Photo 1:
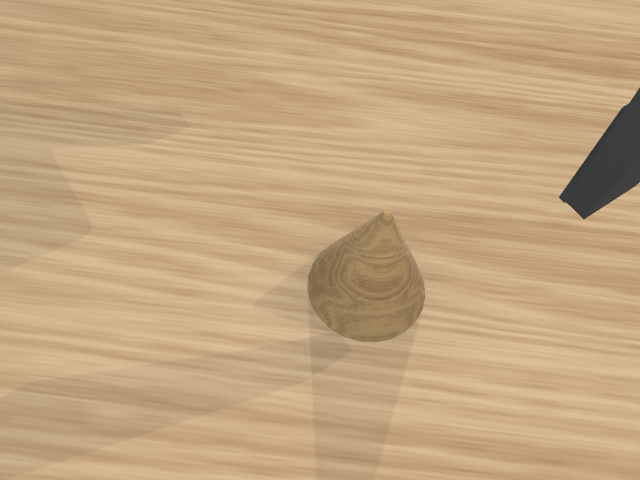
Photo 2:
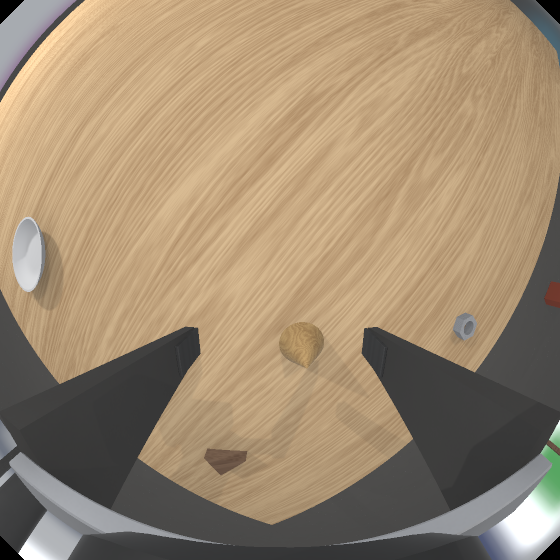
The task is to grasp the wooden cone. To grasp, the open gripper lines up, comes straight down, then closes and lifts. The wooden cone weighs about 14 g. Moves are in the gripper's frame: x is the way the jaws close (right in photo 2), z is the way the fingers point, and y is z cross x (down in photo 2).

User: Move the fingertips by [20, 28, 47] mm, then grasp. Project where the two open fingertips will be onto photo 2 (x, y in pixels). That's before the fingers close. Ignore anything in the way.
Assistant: [244, 351] and [363, 349]

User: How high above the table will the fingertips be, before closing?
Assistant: 28 mm

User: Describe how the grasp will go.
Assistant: It's held firmly, and lifts cleanly.

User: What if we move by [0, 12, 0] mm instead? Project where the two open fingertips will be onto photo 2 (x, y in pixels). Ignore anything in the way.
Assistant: [201, 358] and [360, 358]

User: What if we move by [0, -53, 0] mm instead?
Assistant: [194, 253] and [368, 253]

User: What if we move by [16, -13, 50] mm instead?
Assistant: [237, 303] and [361, 303]

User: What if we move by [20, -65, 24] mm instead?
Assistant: [235, 234] and [381, 237]

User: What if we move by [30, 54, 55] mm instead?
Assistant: [258, 374] and [368, 371]

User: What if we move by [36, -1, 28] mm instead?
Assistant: [261, 326] and [394, 323]

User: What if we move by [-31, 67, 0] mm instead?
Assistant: [173, 418] and [307, 427]

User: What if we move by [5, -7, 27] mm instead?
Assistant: [217, 318] and [357, 317]
